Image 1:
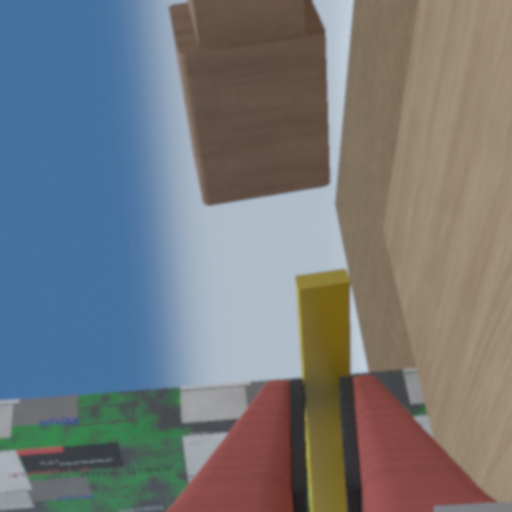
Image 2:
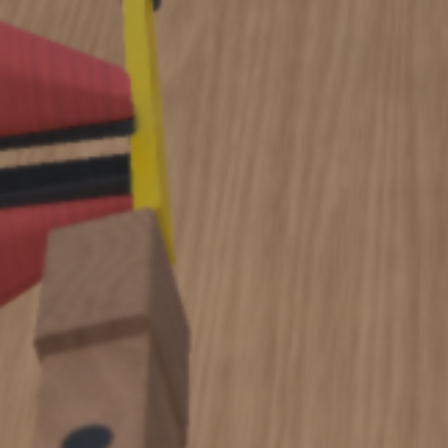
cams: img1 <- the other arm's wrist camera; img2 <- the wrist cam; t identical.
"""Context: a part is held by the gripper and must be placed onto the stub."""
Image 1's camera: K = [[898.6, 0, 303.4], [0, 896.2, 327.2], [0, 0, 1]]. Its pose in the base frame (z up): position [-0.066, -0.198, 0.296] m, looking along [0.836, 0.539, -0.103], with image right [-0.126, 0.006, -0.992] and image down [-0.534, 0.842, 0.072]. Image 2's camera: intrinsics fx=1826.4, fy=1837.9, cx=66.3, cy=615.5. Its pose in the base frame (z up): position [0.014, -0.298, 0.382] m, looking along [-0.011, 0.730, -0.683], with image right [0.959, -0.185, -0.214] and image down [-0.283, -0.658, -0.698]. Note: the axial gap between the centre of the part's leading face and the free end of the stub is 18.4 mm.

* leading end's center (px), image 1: x=260, y=170
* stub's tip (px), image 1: x=322, y=278
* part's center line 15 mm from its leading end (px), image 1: x=247, y=43
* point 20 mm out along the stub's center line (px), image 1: x=316, y=138
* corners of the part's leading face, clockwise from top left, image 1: x=192, y=154, x=312, y=135, x=332, y=187, x=203, y=209
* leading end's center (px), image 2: x=120, y=283
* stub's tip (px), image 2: x=154, y=238
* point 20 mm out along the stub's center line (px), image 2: x=162, y=348
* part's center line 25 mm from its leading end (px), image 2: x=108, y=447
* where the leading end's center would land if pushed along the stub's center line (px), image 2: x=116, y=185
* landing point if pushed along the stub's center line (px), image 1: x=272, y=298

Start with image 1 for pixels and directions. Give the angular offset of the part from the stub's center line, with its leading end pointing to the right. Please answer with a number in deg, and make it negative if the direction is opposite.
0

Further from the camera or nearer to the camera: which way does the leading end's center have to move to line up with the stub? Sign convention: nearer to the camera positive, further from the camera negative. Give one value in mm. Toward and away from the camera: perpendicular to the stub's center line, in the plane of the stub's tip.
-3.1

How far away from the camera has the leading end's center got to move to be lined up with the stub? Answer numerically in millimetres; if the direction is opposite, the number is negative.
3.1

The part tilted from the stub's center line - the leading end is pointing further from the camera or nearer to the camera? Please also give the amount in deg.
further, 3°

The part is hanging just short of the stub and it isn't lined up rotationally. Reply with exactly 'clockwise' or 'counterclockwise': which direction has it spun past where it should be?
counterclockwise

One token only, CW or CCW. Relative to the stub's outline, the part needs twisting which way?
CW
